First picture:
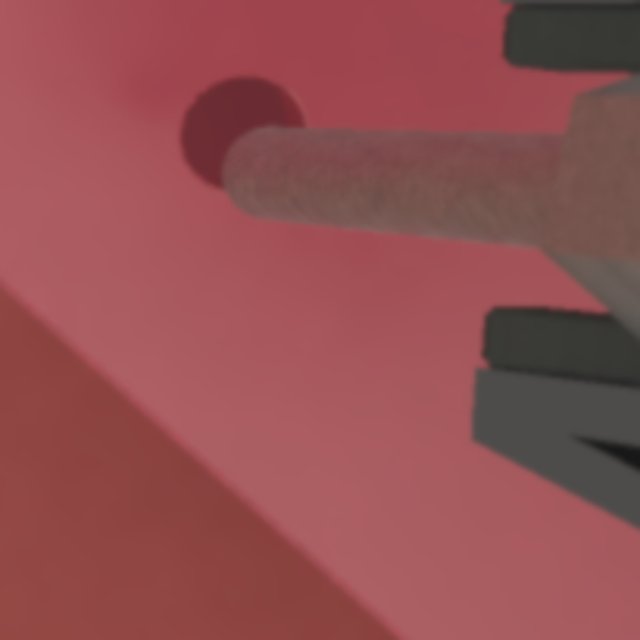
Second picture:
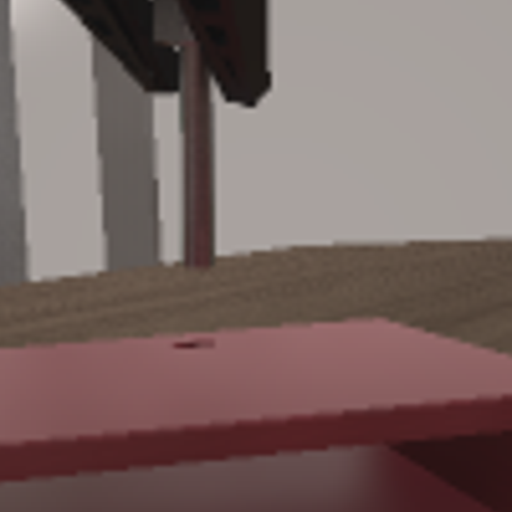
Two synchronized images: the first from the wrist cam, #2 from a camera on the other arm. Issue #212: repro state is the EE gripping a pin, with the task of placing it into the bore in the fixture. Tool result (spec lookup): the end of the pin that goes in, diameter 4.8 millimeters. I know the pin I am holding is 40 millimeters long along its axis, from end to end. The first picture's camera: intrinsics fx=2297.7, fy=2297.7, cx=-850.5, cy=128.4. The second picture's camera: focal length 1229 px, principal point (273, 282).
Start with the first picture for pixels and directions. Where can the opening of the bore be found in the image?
(243, 134)

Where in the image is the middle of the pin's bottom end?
(269, 173)

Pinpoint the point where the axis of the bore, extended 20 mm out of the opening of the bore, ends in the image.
(374, 215)

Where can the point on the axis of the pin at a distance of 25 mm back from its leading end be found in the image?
(564, 192)

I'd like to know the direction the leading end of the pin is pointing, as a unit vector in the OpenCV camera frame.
[0.01, -0.01, 1.00]

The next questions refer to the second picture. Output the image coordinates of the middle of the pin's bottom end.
(199, 265)

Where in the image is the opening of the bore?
(193, 344)

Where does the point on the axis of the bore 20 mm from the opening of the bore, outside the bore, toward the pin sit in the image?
(185, 207)

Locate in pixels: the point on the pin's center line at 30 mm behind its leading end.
(196, 59)

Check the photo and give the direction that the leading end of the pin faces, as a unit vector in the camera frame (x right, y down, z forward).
[0.00, 0.96, 0.29]

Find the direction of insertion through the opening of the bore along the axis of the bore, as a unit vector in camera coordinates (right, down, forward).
[0.06, 1.00, 0.07]

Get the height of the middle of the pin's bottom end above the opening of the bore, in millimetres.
11.5 mm

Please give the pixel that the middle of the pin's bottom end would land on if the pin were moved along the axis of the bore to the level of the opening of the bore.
(203, 342)

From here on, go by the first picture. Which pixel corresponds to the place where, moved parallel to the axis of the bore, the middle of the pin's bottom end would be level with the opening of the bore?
(203, 131)

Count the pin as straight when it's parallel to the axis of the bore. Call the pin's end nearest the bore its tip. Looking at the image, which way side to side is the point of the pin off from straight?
Left

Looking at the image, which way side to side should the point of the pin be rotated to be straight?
Right

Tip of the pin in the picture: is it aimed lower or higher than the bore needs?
lower

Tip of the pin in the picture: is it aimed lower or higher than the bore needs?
lower
